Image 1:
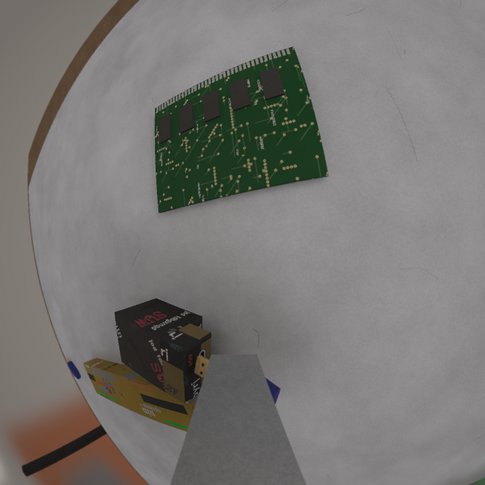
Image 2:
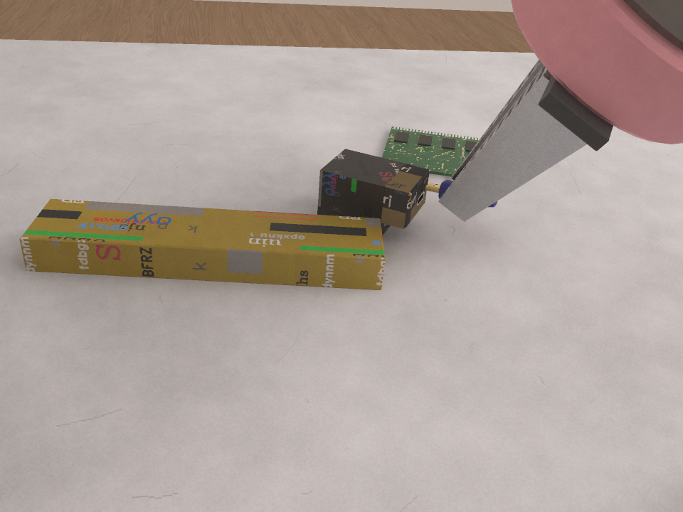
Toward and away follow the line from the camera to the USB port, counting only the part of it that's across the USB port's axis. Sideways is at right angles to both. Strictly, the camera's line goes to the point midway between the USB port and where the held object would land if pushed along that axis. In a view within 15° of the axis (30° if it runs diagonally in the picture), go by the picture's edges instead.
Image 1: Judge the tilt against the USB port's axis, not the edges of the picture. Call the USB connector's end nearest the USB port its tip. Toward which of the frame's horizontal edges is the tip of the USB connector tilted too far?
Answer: Toward the top edge
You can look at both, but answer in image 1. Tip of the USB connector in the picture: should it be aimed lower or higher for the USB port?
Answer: lower
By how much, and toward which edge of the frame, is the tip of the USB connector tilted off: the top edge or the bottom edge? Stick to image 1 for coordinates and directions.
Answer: 4° toward the top edge
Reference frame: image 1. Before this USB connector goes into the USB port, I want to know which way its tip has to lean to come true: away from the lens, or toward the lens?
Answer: Toward the lens
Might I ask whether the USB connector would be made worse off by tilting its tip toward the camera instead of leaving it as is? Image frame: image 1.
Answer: No
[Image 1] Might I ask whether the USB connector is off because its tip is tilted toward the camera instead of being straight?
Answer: No
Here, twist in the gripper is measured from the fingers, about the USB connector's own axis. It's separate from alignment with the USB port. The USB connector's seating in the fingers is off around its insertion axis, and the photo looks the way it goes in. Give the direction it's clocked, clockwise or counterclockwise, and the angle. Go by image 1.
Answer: clockwise, 23°
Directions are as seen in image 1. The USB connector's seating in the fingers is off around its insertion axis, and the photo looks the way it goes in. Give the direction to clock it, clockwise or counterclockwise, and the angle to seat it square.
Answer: counterclockwise, 23°
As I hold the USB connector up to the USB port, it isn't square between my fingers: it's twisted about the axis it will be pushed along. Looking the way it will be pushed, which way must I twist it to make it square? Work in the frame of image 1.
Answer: Counterclockwise
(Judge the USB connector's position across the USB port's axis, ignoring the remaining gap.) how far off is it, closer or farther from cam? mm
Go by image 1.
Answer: closer, 5.6 mm
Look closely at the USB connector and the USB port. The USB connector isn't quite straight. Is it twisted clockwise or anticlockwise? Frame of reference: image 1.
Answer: clockwise
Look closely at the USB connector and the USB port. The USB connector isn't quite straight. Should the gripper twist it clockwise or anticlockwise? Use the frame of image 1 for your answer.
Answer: anticlockwise
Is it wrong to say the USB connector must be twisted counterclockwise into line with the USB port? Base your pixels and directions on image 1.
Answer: No
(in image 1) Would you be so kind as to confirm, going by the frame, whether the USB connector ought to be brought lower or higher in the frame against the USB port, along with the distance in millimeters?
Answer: Higher, 2.1 mm
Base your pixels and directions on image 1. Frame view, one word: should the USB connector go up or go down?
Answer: up
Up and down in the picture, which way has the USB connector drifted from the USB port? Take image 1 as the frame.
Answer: Down
